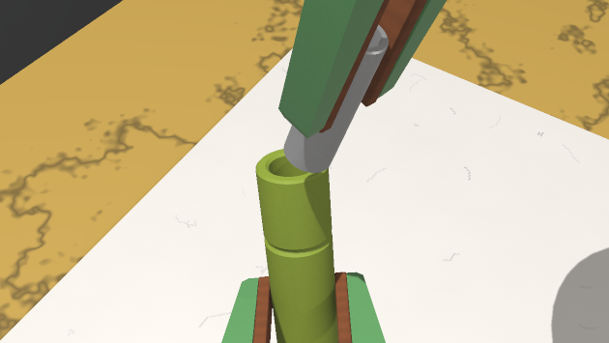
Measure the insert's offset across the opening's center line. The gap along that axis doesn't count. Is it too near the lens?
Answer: Yes
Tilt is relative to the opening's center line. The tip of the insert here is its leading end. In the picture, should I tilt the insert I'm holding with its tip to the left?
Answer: No
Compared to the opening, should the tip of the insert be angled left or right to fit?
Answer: Right.
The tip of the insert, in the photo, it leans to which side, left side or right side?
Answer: left
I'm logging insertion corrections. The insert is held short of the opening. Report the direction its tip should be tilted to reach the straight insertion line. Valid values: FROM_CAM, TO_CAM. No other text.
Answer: TO_CAM
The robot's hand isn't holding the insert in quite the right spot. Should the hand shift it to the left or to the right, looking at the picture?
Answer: It should shift it to the left.
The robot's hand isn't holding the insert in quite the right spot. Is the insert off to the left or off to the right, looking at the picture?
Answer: It's off to the right.
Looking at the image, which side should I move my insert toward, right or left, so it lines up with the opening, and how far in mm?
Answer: Left, 2.7 mm
